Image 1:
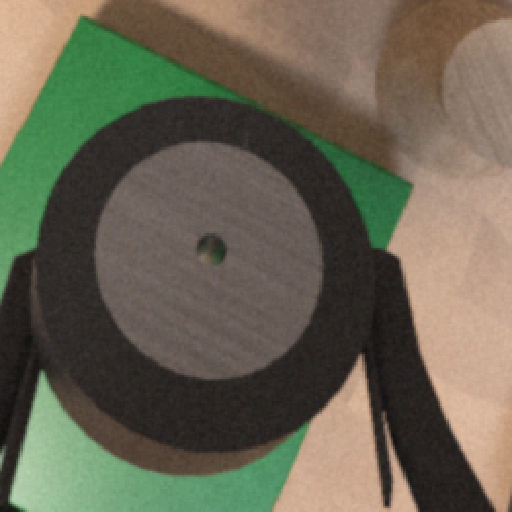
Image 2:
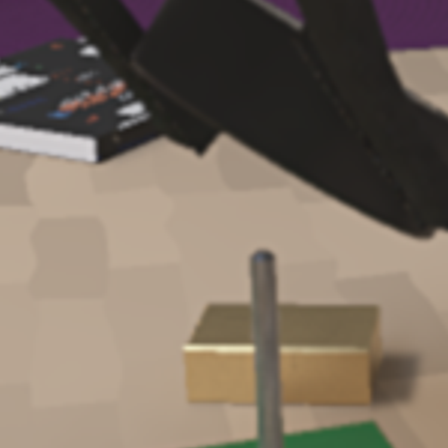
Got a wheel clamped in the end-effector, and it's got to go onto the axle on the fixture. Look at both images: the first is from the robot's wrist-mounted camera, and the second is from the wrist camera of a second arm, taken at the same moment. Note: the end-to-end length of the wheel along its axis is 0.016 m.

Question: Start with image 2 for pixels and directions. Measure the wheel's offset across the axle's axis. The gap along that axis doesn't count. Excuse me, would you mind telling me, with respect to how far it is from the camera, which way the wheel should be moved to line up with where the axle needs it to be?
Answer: Nearer the camera
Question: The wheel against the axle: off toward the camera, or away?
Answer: away
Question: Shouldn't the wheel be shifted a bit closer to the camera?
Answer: Yes
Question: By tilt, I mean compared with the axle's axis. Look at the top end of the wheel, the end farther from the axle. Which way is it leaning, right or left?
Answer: Right
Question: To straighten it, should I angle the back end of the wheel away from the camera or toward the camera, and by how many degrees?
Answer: Toward the camera, 10.8 degrees
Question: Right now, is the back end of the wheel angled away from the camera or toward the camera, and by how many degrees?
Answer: Away from the camera, 10.8 degrees
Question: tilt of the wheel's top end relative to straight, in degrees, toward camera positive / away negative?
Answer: -10.8°
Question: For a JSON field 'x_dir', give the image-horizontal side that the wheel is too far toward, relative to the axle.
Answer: right
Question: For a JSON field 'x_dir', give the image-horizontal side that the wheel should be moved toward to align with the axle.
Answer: left
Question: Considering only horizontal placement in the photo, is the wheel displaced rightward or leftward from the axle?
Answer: It's displaced rightward.
